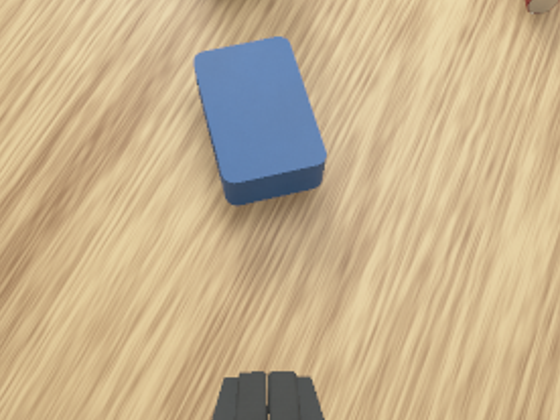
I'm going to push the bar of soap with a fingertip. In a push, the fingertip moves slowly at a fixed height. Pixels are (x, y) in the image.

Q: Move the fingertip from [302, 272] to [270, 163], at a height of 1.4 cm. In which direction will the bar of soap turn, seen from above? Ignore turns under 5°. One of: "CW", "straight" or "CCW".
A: straight
